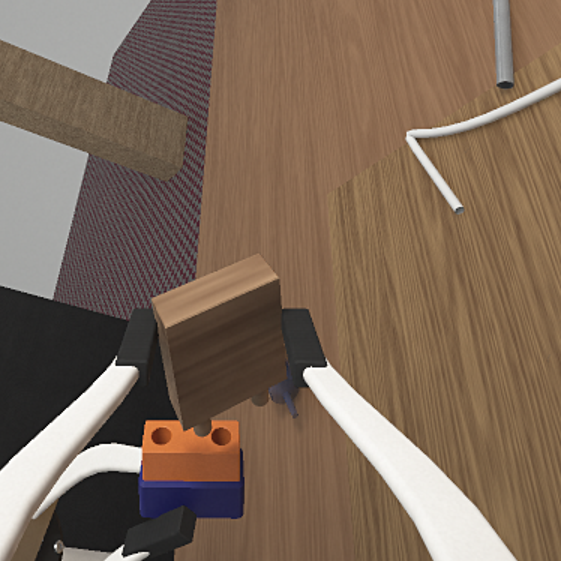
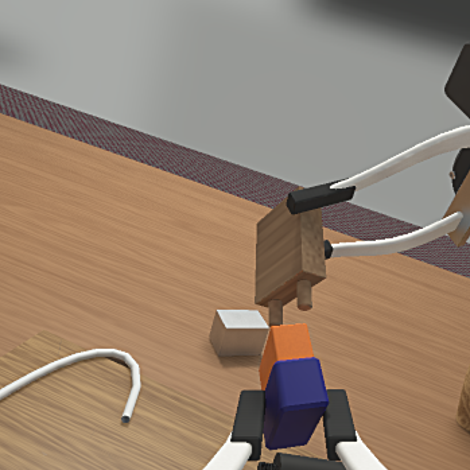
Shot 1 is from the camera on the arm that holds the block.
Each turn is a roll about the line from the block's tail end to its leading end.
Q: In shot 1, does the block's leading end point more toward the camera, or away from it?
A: away

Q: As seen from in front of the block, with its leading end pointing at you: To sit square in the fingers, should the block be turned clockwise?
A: no

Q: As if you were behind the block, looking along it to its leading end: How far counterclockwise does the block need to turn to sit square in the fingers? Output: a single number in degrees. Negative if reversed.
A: -25

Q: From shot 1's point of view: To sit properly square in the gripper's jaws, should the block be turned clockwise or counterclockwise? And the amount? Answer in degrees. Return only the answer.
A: clockwise, 25 deg

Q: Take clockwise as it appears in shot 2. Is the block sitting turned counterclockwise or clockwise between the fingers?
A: clockwise
